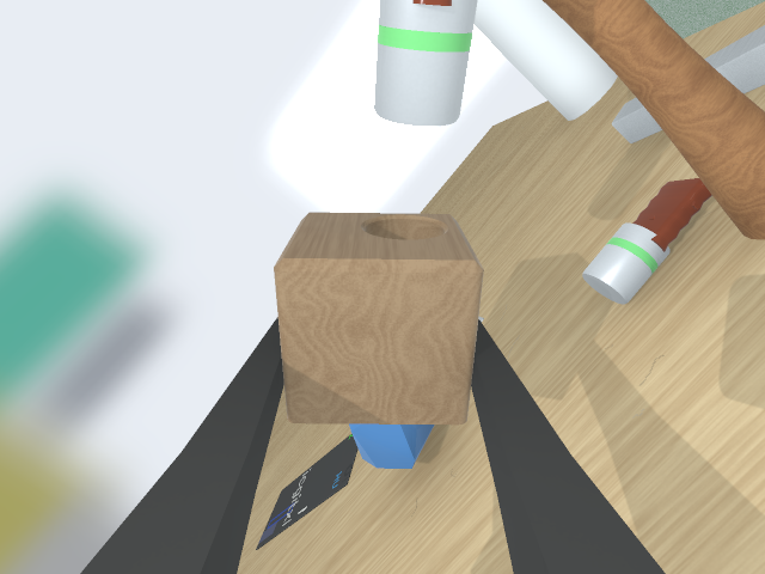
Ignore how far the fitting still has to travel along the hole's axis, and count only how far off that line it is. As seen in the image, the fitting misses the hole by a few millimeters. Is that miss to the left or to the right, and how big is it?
To the right, 2.1 mm
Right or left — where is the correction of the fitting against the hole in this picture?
Left
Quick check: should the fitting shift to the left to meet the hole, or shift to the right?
It should shift to the left.
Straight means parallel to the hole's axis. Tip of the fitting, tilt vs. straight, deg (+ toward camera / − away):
-9.5°
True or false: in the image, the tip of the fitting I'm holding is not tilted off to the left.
False
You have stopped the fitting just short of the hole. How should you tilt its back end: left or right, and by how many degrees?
Left, 3.7°
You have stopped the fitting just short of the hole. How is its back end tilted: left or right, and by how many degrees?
Right, 3.7°
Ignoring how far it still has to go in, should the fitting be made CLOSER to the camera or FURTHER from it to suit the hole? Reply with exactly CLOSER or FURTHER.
FURTHER
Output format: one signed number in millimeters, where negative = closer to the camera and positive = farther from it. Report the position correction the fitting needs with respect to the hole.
3.9
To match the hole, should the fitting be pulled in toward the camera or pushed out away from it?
Pushed out
